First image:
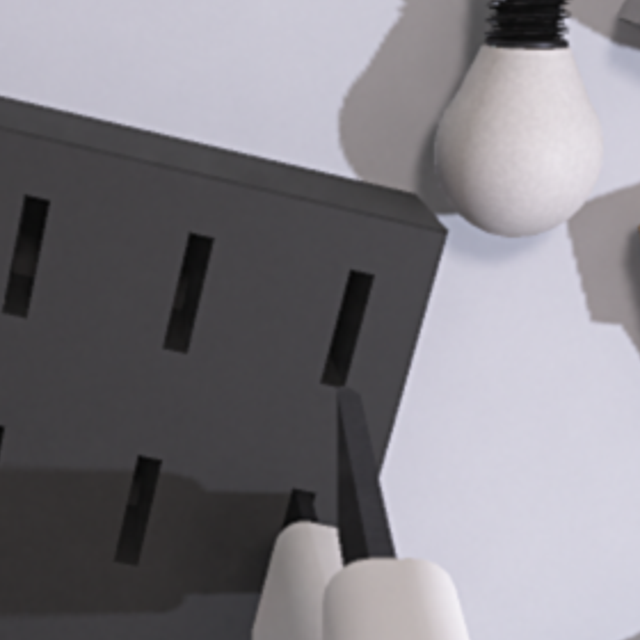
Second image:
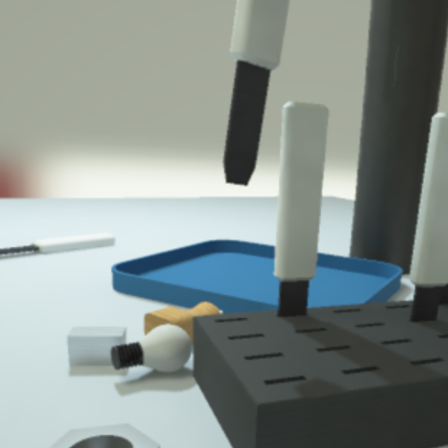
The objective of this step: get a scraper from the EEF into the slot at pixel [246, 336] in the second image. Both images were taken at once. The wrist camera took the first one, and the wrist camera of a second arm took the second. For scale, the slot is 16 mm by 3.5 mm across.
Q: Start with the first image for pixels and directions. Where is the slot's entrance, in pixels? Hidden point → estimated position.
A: [188, 293]

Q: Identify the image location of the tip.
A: [342, 432]

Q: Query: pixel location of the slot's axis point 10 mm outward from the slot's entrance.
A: [190, 310]

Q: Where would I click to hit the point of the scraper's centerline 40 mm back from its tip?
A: [378, 620]

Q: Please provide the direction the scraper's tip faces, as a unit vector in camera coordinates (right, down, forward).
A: [-0.01, -0.49, 0.87]

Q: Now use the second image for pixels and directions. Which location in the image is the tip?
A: [236, 184]

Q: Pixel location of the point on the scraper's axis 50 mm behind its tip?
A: [256, 53]

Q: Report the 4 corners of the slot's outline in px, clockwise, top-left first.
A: [227, 336], [262, 333], [265, 336], [229, 339]

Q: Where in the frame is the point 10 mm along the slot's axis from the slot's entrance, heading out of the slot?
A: [247, 314]

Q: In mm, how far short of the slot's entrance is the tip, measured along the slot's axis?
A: 62 mm

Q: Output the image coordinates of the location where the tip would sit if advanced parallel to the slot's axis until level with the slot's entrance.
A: [232, 326]

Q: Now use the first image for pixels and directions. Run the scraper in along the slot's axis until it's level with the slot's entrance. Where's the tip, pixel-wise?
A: [292, 303]

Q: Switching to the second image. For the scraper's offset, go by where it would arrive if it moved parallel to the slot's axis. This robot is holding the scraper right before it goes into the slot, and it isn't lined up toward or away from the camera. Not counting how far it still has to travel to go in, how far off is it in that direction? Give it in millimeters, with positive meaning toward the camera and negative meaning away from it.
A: -13 mm

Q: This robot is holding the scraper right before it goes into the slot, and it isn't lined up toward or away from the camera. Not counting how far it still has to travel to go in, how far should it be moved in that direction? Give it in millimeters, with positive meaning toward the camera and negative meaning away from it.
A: +13 mm

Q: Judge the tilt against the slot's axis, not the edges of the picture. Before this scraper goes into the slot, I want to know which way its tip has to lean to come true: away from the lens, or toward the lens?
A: Away from the lens

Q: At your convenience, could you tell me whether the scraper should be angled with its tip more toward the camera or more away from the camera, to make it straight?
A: Away

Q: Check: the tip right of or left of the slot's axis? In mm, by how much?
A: Left, 6 mm

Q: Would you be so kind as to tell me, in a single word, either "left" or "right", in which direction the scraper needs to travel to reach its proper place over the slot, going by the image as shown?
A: right

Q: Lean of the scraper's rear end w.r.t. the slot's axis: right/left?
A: Right

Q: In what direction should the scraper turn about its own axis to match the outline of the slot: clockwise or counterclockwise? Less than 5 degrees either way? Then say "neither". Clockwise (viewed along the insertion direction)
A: Clockwise

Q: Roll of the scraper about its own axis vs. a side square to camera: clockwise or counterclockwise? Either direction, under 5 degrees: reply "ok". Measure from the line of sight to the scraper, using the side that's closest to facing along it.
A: Counterclockwise

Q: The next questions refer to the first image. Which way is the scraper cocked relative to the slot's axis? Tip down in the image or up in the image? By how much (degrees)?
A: Up, 7.2 degrees

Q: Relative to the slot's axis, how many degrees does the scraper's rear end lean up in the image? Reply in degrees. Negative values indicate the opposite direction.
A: -7.2
